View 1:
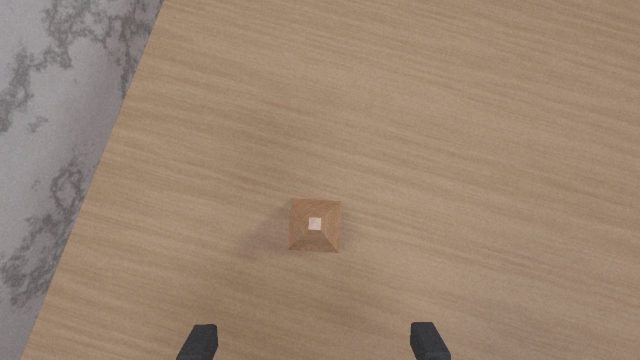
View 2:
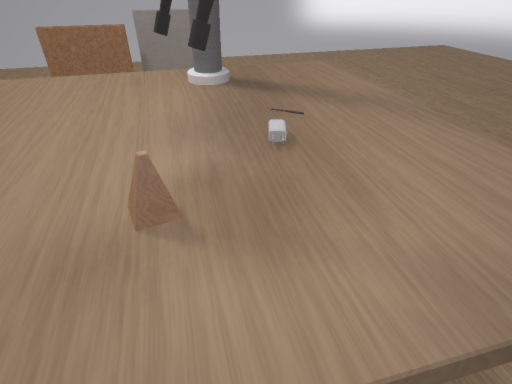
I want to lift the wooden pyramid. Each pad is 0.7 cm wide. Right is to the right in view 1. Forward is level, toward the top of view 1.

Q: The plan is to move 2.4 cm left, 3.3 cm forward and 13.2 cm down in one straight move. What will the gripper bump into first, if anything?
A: The wooden pyramid

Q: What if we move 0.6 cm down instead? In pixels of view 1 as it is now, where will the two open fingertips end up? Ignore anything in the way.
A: [222, 330] and [405, 328]

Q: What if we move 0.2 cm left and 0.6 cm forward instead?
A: [212, 317] and [402, 315]

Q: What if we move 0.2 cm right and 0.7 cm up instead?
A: [217, 341] and [420, 339]

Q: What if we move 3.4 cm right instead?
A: [309, 335] and [499, 332]
